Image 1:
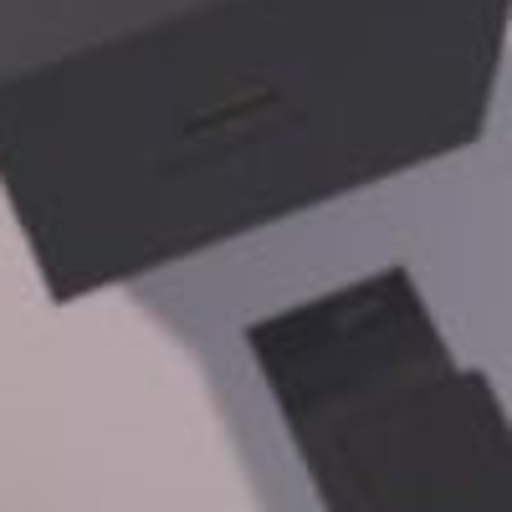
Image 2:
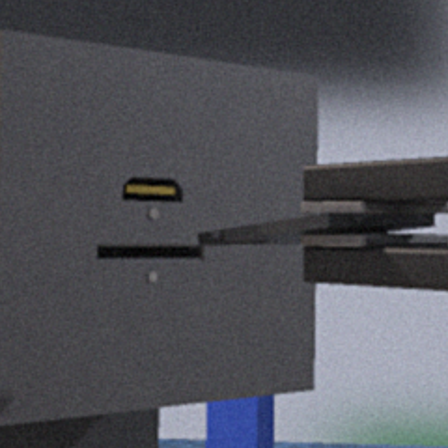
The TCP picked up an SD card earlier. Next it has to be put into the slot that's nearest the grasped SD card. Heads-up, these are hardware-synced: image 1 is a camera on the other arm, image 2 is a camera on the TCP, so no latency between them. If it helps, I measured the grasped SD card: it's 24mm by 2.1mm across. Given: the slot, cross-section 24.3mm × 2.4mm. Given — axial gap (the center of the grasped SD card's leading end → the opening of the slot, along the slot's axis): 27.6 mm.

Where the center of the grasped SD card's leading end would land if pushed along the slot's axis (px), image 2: (162, 237)
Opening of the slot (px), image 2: (152, 252)

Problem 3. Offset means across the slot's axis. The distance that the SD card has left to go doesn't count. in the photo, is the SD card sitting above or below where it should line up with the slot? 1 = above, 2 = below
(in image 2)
1

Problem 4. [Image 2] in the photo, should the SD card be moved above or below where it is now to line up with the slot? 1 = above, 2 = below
2
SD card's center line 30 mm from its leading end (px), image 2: (375, 221)
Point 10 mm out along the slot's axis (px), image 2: (182, 254)
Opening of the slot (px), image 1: (232, 150)
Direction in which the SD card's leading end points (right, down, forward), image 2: [-0.63, 0.10, 0.77]
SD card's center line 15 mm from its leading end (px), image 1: (368, 389)

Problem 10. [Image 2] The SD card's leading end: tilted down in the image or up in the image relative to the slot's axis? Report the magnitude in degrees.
Down, 6°

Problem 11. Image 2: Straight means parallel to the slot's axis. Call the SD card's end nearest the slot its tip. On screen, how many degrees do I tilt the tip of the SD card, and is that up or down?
6°, up
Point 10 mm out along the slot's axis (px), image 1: (259, 207)
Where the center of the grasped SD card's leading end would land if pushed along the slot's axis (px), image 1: (246, 135)
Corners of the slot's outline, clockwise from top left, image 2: (99, 246), (201, 246), (201, 258), (98, 259)
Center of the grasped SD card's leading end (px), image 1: (323, 298)

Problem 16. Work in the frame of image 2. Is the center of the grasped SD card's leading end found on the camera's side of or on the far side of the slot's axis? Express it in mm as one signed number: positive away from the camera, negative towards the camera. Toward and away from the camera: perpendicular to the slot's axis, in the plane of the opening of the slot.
2

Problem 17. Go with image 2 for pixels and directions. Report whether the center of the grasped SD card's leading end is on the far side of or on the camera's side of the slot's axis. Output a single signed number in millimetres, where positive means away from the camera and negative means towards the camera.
2
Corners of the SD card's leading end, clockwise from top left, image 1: (242, 327), (402, 262), (402, 269), (244, 334)
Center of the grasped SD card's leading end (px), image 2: (251, 238)
